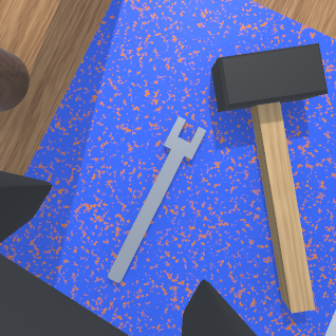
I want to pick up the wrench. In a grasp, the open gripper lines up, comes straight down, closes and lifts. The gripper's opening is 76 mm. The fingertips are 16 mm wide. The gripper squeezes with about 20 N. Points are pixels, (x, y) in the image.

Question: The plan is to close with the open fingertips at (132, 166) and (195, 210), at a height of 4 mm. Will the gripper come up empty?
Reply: No
